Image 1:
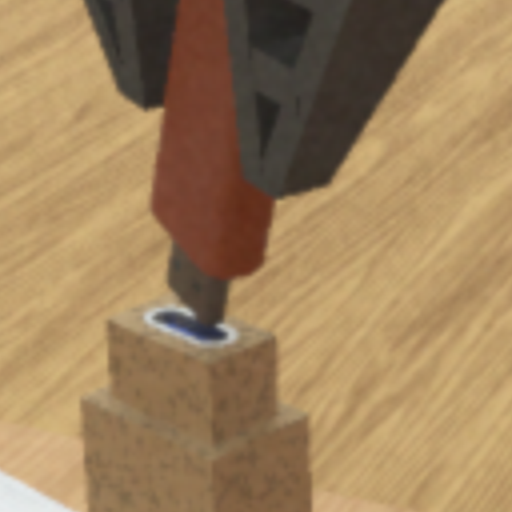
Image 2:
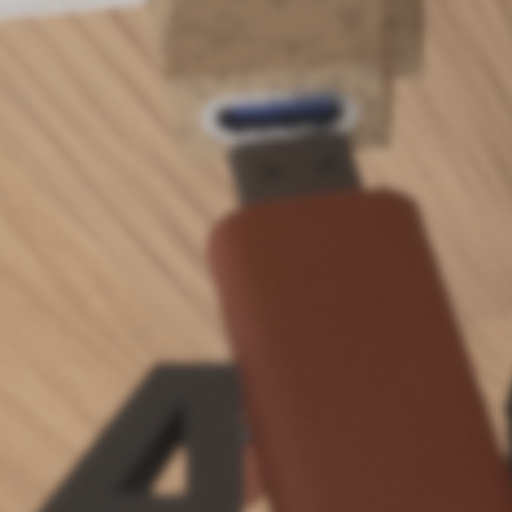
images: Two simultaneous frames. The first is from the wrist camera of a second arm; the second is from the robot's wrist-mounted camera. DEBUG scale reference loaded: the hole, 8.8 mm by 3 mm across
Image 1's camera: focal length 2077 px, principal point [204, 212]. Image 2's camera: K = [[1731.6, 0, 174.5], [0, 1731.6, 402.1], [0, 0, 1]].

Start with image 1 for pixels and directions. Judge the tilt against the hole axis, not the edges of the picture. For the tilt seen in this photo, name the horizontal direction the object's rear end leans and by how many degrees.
Right, 10°
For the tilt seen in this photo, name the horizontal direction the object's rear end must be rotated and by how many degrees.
Left, 10°
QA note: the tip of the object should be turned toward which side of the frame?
Right
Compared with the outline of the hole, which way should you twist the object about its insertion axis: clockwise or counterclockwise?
Twist it counterclockwise.
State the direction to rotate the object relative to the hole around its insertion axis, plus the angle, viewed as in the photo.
counterclockwise, 12°
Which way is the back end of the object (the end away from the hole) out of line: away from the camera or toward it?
Toward it
